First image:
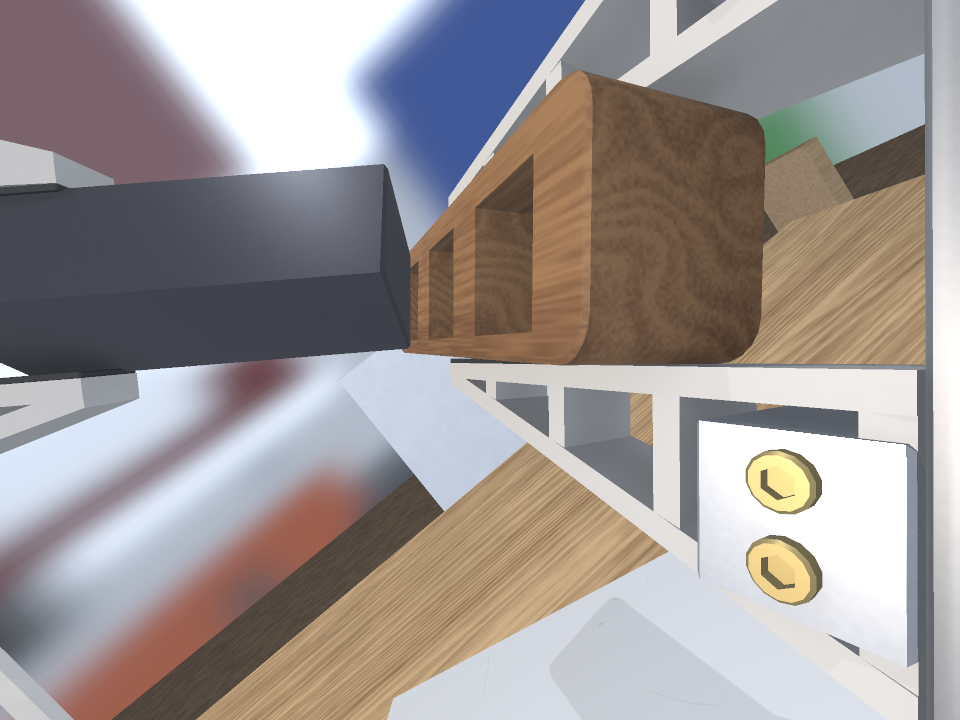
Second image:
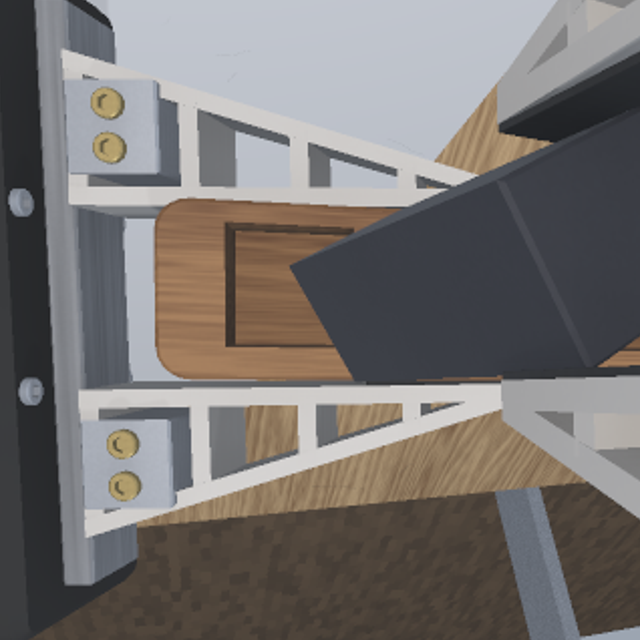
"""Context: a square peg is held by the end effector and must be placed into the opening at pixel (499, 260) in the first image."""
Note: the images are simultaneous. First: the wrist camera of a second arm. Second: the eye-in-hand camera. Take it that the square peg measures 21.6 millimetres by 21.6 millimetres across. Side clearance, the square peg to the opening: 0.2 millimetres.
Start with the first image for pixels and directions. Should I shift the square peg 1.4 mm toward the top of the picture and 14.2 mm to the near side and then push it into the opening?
No. Tilt the square peg's rear end 9° toward the top of the picture and 18° to the near side, pivoting on its tip. Turn it 30° clockwise, as seen from its rear end. Then make that move, and guide it straight in.
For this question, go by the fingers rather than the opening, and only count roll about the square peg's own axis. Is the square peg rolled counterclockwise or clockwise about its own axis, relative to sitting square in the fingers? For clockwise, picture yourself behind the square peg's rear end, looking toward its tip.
counterclockwise
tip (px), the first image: (400, 261)
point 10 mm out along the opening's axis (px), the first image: (432, 254)
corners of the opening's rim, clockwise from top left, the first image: (475, 207), (533, 153), (531, 332), (474, 336)
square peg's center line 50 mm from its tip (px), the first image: (102, 285)
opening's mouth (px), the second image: (290, 286)
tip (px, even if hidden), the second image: (375, 295)
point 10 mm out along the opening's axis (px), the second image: (288, 284)
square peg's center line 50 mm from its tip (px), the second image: (531, 256)
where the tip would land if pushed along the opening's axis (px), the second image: (371, 296)
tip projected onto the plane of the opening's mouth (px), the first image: (468, 266)
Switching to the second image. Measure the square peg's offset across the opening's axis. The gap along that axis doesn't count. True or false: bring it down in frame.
False
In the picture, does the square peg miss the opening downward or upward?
It misses downward in the picture.
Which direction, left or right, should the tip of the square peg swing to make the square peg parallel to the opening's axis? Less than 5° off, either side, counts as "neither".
right
